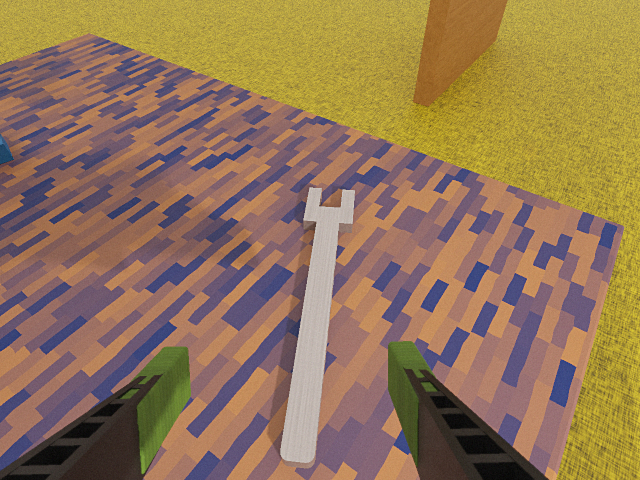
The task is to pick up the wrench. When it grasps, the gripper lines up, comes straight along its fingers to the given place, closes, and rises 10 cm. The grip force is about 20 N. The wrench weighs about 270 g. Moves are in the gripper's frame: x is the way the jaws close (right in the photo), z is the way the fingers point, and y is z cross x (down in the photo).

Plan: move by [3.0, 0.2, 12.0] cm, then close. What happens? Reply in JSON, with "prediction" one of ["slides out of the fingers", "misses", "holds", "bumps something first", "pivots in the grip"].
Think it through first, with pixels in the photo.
Open fingertips: [296, 288] and [401, 286]
Their height above the table: 0.9 cm
Way in: clear.
The fingers overlap it by 1.0 cm from their tips.
Width at the pads: 1.6 cm
Once gripped, the pads press on it head-on.
Weight: about 270 g
Center of mass: [320, 282]
The pads can hold that.
Answer: {"prediction": "holds"}

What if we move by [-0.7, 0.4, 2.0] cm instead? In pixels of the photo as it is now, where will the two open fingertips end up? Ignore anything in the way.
[189, 359] and [361, 355]

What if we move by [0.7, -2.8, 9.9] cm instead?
[253, 246] and [369, 243]
